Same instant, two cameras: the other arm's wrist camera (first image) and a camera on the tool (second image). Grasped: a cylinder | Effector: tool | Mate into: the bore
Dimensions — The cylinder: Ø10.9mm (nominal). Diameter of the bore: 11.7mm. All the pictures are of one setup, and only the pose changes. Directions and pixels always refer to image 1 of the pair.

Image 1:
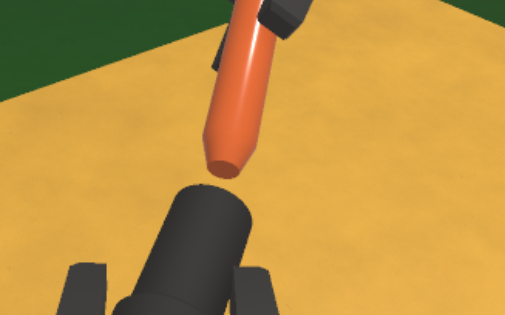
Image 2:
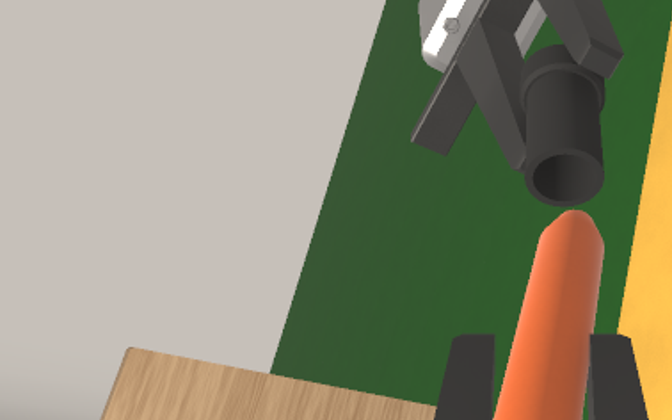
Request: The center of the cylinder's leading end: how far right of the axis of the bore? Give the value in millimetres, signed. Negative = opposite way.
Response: -1.1

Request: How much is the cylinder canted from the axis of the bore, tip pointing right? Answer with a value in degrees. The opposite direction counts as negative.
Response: 8

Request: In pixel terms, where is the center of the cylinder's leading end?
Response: (223, 169)

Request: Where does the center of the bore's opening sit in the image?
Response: (212, 214)

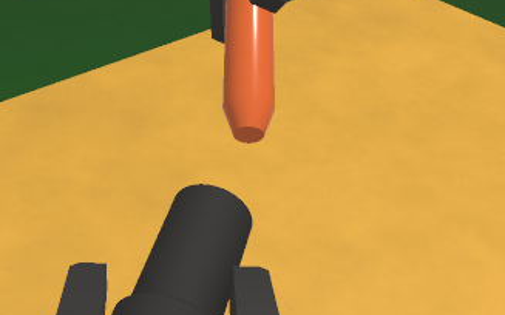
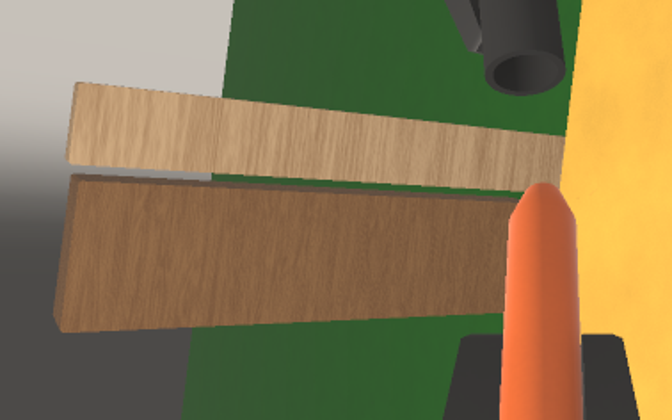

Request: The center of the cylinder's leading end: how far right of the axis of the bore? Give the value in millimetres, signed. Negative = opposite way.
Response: 1.1

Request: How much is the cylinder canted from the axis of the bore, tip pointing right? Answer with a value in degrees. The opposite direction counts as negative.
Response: 17

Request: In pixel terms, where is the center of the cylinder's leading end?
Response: (248, 135)

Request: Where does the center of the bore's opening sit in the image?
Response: (212, 214)

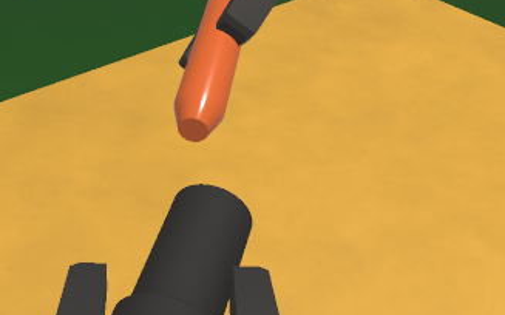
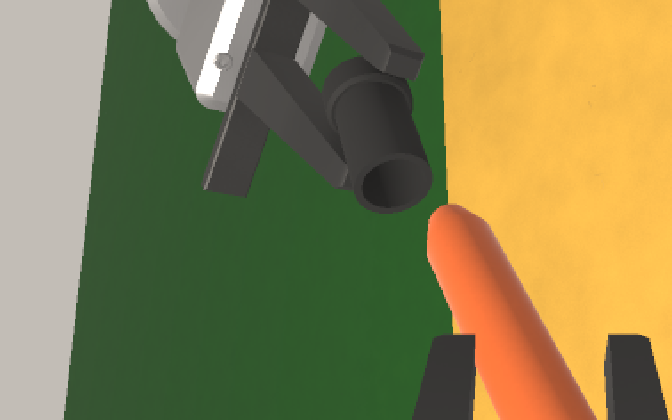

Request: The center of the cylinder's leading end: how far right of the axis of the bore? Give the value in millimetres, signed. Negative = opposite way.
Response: -9.5

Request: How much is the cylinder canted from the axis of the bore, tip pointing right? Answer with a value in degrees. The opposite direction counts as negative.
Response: 6

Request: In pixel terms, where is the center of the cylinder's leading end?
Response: (193, 130)

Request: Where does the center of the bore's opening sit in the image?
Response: (212, 214)

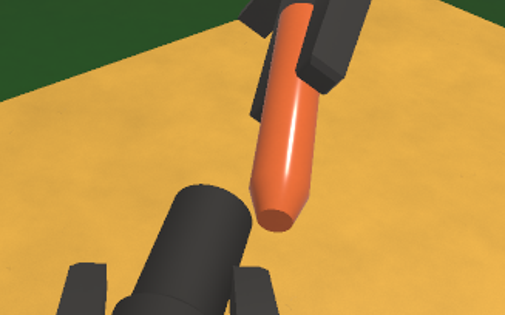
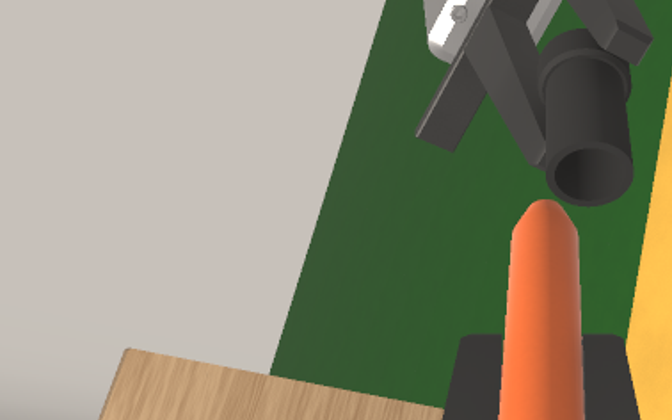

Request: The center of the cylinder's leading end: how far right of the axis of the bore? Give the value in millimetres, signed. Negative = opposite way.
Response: 10.6

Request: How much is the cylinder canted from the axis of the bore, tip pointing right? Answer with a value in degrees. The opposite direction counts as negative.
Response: 7

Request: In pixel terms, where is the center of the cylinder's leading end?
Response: (274, 221)

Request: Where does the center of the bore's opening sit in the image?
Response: (212, 214)

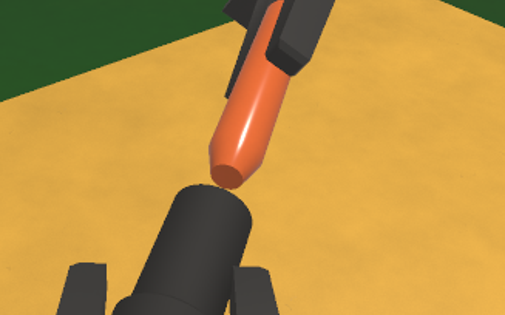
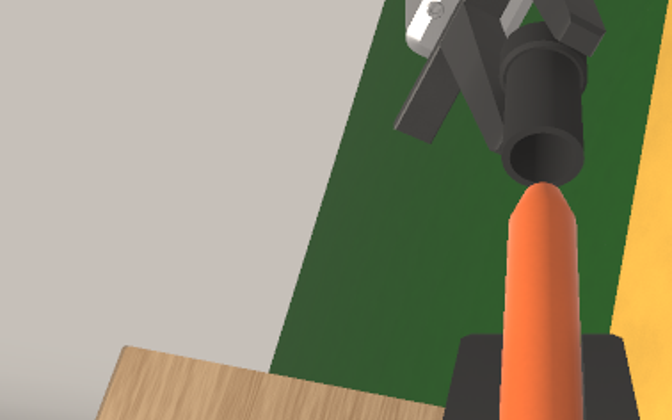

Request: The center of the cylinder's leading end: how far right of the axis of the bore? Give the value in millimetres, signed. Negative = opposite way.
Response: 0.0

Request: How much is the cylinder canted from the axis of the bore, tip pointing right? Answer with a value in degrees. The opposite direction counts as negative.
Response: 0

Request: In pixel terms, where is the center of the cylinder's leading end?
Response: (226, 177)

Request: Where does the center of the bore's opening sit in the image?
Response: (212, 214)
